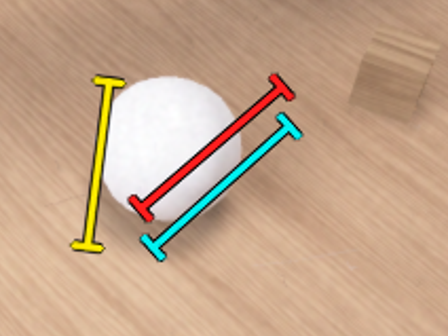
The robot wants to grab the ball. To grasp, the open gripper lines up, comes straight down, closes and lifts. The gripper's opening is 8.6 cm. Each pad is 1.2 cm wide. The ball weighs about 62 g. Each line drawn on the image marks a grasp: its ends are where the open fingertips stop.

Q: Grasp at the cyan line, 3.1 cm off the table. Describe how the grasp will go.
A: It slips out as the fingers close.
